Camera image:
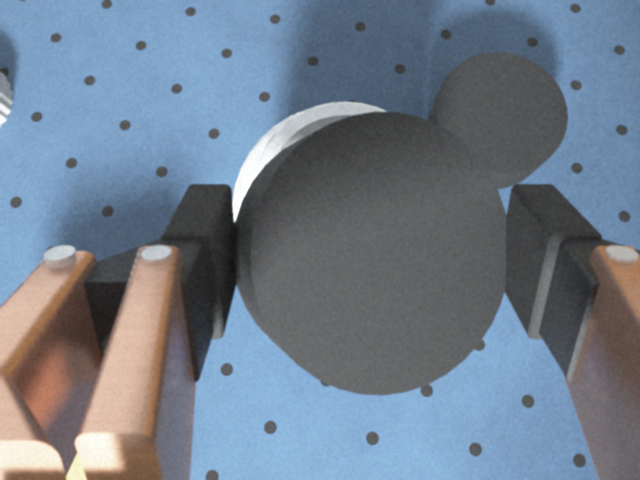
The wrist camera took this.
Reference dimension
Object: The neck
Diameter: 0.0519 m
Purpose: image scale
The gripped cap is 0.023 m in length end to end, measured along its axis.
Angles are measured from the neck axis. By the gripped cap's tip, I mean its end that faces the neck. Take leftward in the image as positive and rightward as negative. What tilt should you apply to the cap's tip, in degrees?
-18°
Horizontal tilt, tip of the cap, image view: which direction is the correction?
Right
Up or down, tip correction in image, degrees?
Down 14°
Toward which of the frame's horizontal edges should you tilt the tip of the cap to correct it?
Toward the bottom edge
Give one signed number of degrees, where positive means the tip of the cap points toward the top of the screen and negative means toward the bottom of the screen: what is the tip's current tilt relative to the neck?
14
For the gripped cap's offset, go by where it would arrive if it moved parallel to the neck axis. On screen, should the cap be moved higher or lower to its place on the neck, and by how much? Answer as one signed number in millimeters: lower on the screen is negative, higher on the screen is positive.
+21.1 mm
